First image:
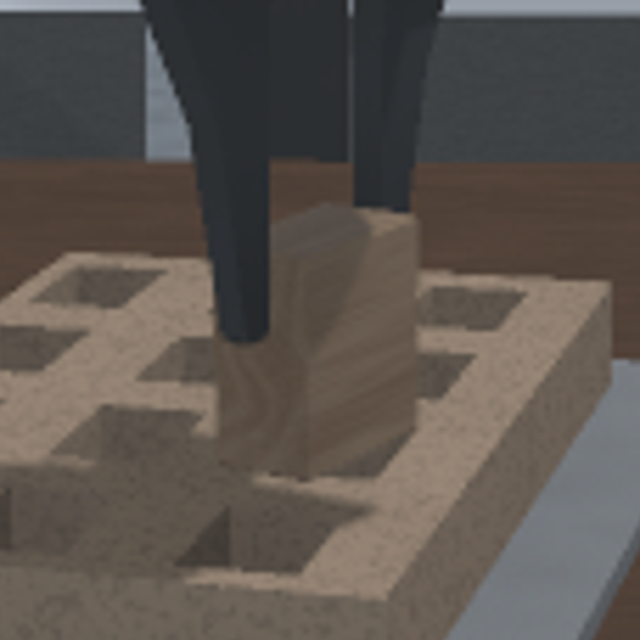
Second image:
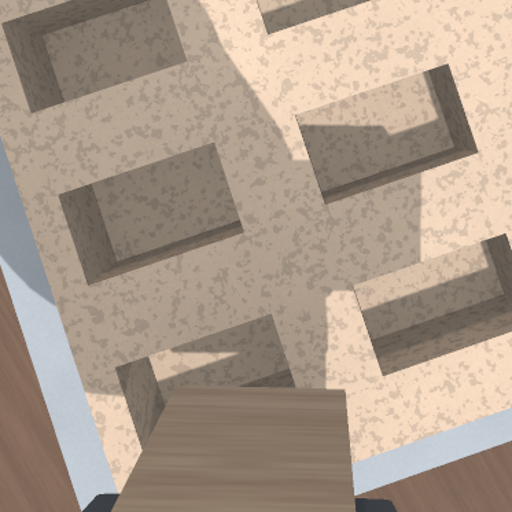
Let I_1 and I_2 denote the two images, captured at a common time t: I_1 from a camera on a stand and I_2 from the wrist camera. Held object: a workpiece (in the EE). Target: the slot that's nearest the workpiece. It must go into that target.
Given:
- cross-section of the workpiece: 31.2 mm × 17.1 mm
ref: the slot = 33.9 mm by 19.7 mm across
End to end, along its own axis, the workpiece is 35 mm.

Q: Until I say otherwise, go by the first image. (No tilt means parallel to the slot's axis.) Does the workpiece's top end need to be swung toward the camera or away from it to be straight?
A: The top end needs to be swung away from the camera.

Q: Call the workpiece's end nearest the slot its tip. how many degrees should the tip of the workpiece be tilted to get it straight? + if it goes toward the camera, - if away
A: +2.0°

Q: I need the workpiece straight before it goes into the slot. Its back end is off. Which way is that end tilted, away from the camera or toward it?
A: Toward the camera.

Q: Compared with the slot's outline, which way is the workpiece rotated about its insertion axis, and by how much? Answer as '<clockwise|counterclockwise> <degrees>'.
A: clockwise 19.4

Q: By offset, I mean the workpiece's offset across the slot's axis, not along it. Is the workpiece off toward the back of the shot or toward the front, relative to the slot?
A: Toward the back

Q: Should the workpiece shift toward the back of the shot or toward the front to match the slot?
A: Toward the front

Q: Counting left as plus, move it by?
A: 8.6 mm

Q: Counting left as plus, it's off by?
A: -8.6 mm
